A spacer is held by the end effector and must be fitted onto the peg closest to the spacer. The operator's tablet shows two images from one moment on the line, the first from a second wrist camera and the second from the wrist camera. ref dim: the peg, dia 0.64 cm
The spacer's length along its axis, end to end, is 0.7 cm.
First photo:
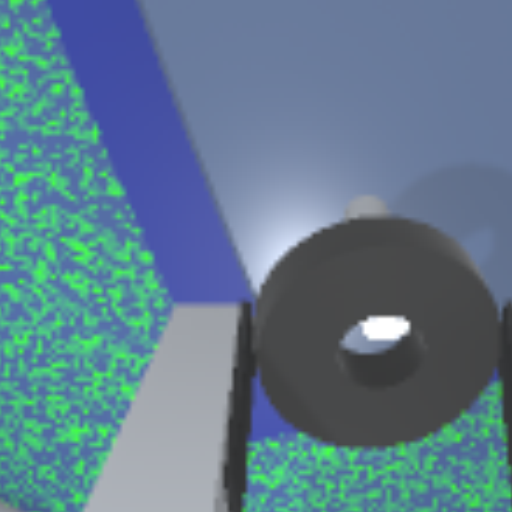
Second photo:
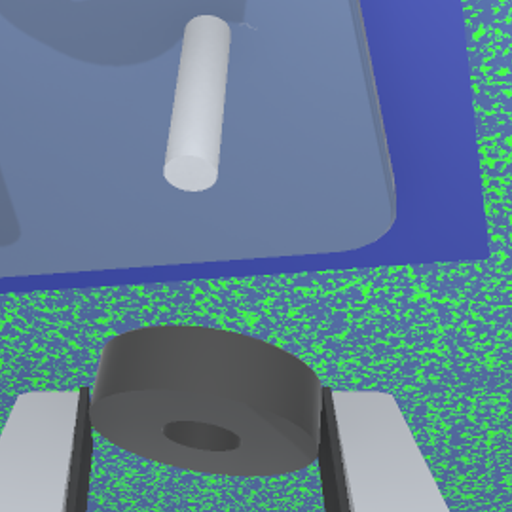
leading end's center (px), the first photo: (370, 319)
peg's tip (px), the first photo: (386, 322)
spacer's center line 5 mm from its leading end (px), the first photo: (378, 343)
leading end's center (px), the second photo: (210, 373)
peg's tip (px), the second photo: (190, 173)
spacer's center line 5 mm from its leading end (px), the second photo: (203, 418)
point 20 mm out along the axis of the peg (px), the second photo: (171, 326)
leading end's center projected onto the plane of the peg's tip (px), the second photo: (220, 250)
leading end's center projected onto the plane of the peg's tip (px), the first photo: (355, 231)
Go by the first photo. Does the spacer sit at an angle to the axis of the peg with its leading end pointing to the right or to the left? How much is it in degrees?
left, 4°
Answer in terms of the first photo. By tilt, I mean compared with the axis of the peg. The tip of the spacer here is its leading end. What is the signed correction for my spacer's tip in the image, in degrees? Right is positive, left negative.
4°
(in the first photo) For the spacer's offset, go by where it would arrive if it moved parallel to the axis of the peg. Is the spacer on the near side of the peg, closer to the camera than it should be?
Yes
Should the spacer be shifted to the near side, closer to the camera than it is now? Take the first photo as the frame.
No
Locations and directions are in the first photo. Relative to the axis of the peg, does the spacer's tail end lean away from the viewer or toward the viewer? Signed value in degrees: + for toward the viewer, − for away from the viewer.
+7
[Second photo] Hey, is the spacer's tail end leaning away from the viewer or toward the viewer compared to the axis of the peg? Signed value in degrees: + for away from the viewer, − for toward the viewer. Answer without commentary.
+8
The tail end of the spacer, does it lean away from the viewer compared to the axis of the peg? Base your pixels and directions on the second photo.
yes
